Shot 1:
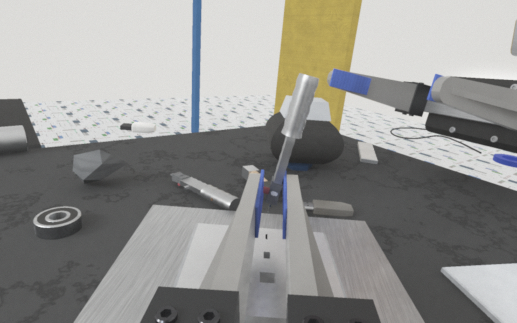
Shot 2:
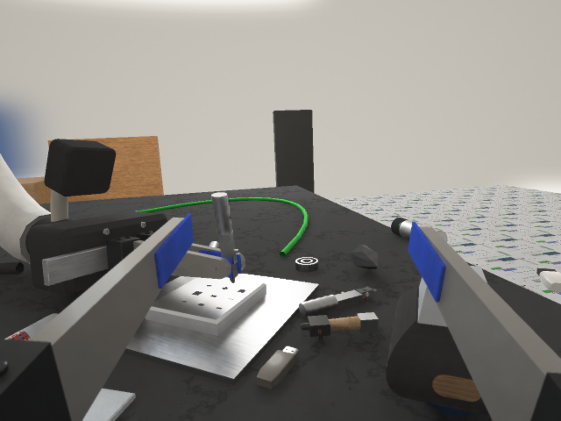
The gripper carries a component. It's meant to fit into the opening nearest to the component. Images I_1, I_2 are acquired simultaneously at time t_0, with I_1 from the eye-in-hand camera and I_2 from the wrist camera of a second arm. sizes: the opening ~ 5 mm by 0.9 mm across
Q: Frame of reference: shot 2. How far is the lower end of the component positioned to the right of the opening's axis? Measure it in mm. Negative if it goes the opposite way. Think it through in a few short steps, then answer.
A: Tip at (233, 283), opening at (231, 299)
Gap along the axis ≈ 11.8 mm
Pushed straight in, it lands at (234, 299)
Its miss has a component of 3.3 px right
Scale that way ≈ 1.49 px/mm
Offset = 3.3 / 1.49 = 2.2 mm
Answer: 2.2

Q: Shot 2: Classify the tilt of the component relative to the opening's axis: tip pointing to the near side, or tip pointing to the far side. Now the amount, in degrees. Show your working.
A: If it were straight, the component would be seen about 68° from end-on
It's seen about 59° from end-on
Its upper end leans 68 - 59 = 9° to the near side, so its tip points to the far side
Answer: 9° to the far side
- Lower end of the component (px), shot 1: (268, 211)
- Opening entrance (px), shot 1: (266, 236)
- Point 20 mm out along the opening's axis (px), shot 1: (270, 198)
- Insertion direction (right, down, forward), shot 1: [-0.08, 0.94, 0.34]
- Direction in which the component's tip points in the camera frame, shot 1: [-0.25, 0.92, 0.31]
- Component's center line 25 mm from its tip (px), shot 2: (227, 250)
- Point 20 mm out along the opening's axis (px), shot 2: (228, 271)
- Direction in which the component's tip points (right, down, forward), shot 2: [0.09, 0.93, 0.36]
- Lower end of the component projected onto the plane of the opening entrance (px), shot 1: (265, 233)
